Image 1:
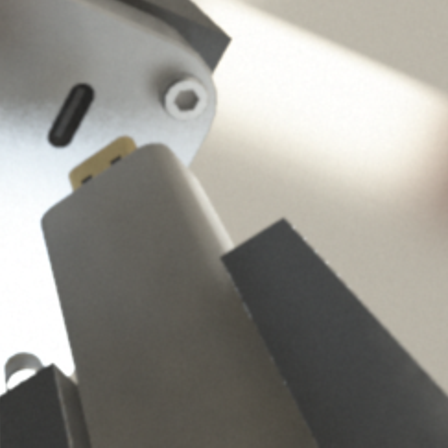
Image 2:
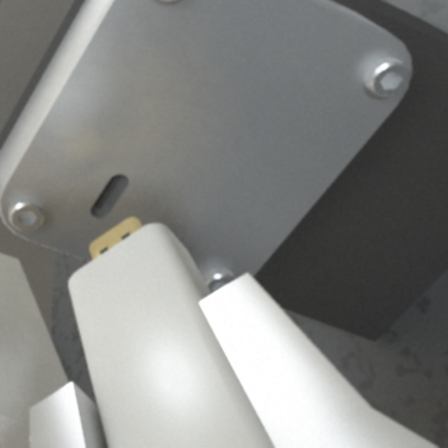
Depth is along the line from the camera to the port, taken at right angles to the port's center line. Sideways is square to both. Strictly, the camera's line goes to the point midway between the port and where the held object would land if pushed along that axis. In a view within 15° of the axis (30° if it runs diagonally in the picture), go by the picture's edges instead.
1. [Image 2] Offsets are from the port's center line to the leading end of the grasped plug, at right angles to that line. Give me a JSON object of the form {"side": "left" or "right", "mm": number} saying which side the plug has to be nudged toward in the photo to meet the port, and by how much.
{"side": "right", "mm": 1.1}
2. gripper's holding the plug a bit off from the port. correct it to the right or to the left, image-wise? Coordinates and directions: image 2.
to the right
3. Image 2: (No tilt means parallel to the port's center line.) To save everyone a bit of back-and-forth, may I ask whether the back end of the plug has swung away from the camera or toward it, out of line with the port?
Toward
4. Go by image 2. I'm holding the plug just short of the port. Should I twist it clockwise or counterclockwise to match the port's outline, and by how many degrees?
Counterclockwise, 26 degrees.
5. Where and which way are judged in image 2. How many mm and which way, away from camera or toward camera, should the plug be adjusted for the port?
0.9 mm away from the camera.
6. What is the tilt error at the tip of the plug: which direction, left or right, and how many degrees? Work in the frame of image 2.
Left, 2°
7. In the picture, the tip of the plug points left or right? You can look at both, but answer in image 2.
left
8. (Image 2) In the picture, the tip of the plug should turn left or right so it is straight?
right
